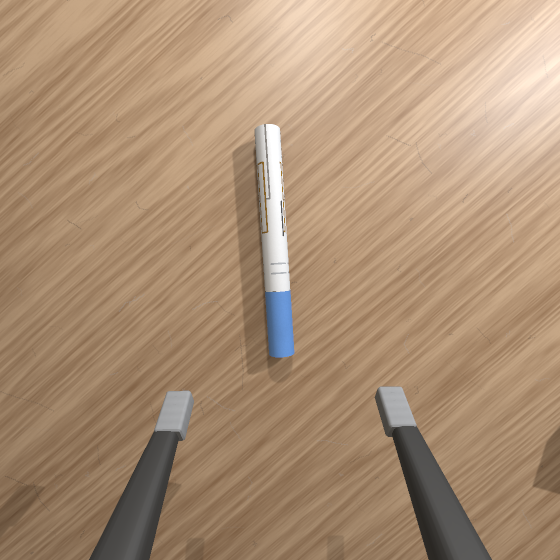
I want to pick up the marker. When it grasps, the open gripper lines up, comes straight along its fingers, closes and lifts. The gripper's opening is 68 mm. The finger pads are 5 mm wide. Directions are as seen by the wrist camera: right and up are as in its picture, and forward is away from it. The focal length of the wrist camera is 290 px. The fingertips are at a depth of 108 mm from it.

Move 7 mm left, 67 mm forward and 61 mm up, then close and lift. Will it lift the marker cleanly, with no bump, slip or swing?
No.

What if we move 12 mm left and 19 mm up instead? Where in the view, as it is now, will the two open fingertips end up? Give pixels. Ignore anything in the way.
[159, 343] and [342, 339]

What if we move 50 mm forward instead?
[220, 359] and [345, 356]
